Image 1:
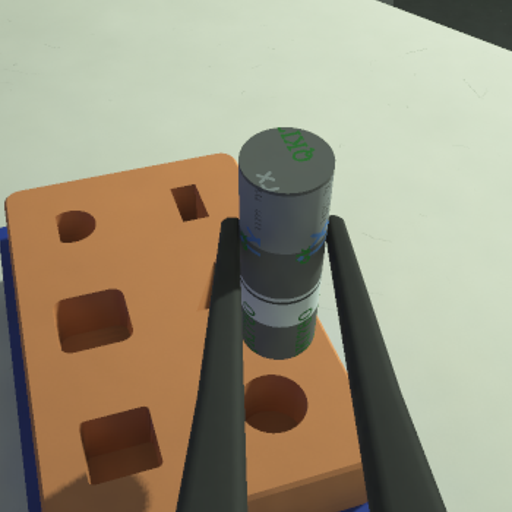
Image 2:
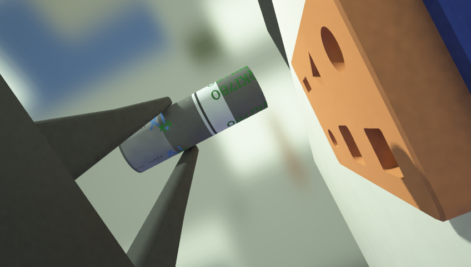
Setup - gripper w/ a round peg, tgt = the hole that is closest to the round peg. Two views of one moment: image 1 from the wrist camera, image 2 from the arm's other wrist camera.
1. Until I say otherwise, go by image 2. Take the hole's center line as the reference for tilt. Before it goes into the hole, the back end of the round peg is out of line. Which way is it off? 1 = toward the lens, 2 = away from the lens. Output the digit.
1
